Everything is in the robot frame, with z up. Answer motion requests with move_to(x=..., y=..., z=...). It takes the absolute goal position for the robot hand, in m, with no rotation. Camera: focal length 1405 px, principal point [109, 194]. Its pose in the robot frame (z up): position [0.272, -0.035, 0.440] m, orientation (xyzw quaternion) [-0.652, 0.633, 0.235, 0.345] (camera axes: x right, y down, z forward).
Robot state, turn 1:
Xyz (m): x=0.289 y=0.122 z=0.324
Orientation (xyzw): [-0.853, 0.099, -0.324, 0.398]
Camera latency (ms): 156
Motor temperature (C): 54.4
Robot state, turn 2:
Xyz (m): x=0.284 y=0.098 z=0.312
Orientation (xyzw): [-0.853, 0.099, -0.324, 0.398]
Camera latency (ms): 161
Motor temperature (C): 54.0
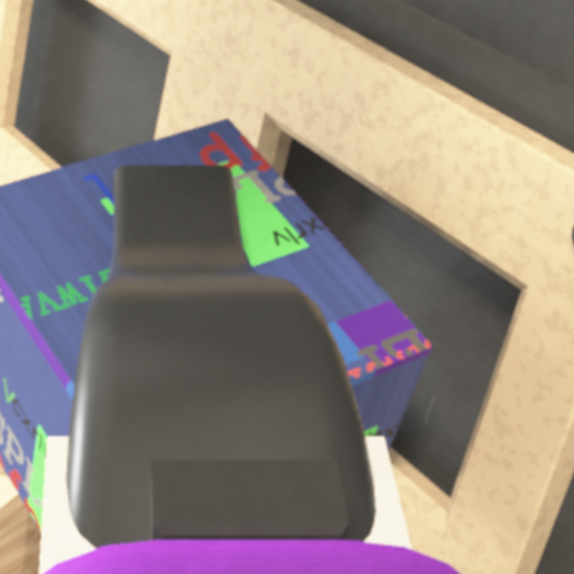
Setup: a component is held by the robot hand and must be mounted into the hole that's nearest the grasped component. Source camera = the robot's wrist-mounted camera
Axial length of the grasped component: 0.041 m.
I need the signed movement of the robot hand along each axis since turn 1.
x=-0.005 y=-0.024 z=-0.012

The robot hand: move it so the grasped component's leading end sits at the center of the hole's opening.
move_to(x=0.284, y=0.098, z=0.302)

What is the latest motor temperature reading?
54.0 C

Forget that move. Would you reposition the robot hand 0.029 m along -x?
move_to(x=0.255, y=0.098, z=0.312)
